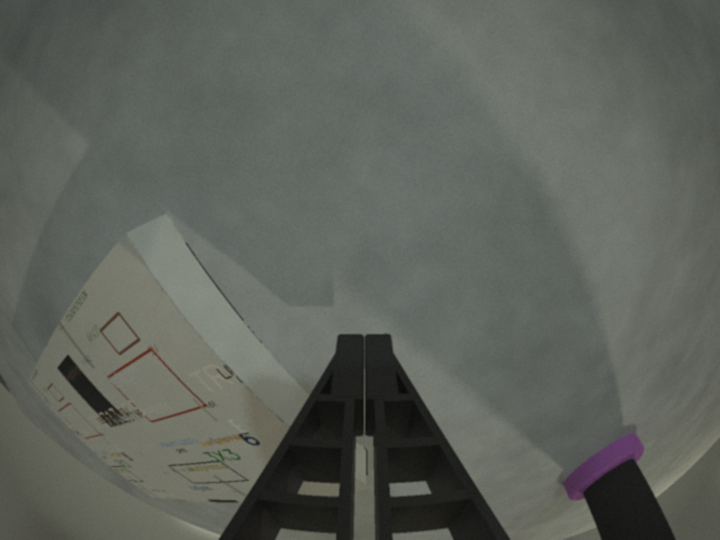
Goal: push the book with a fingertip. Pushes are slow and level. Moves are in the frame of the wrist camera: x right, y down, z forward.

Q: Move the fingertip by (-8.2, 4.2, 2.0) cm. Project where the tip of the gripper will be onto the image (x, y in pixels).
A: (192, 416)

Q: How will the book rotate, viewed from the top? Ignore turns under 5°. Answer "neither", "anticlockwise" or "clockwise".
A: neither

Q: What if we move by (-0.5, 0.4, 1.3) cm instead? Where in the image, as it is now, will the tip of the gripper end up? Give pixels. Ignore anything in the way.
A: (349, 354)
